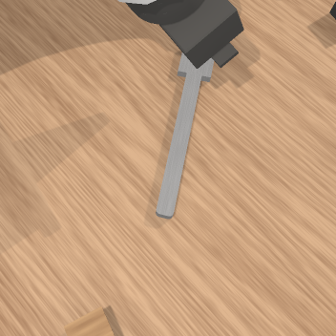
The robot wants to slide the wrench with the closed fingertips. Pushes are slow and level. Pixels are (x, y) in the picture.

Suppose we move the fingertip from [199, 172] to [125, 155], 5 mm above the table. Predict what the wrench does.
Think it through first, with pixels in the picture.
In the picture, it goes mostly left.
The center of mass is at [185, 117].
The push's line passes below the center of mass.
Pushing left, below the center of mass, turns it clockwise.
Answer: It slides, and turns clockwise by about 35° (seen from above).
